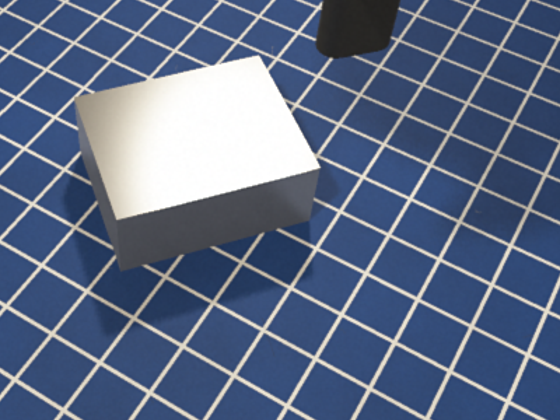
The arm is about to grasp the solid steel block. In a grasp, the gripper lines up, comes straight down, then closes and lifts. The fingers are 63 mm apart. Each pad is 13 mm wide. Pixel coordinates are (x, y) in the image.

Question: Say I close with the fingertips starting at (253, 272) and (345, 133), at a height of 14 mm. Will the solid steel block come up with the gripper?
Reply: No.
